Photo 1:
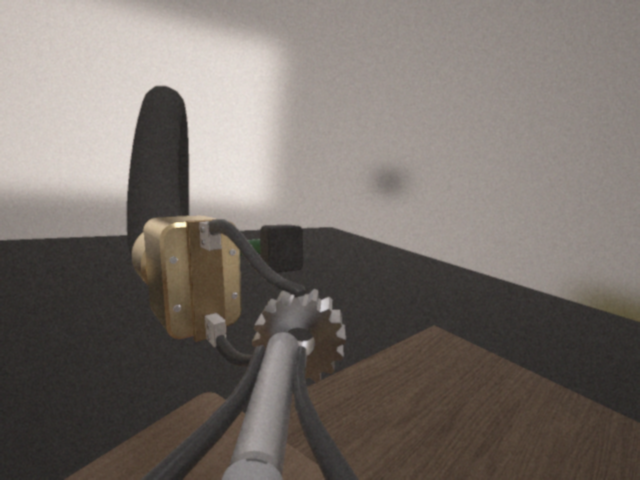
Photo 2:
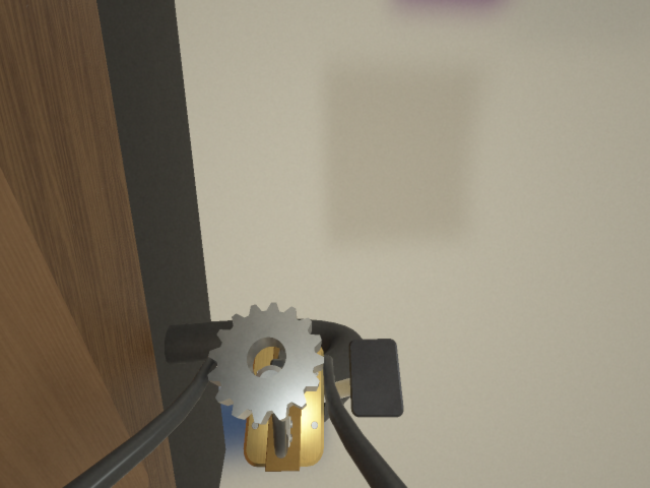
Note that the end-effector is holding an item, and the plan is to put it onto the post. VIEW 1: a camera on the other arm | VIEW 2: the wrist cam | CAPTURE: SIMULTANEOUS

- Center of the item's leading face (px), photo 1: (298,342)
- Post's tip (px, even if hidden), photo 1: (283,344)
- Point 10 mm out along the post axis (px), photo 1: (286,332)
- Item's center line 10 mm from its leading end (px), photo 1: (301,331)
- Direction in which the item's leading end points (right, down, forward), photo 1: [-0.05, 0.16, -0.99]
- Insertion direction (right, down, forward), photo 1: [0.00, 0.19, -0.98]
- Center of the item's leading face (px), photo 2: (270,364)
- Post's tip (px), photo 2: (270,382)
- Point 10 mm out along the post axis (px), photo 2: (267,379)
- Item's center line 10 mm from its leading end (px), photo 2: (267,359)
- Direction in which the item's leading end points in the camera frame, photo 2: [-0.04, 0.52, 0.85]
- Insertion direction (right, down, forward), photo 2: [-0.07, 0.48, 0.88]
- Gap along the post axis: 1.2 mm
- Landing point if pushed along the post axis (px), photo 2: (271,365)
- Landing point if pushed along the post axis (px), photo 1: (298,344)
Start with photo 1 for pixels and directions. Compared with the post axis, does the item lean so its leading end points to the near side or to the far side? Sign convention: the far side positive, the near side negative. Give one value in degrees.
-1
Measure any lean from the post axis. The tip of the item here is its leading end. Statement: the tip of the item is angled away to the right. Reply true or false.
false
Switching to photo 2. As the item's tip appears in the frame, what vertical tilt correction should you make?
Tip tilted up
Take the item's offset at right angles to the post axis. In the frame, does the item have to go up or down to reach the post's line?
It has to go down in the frame.
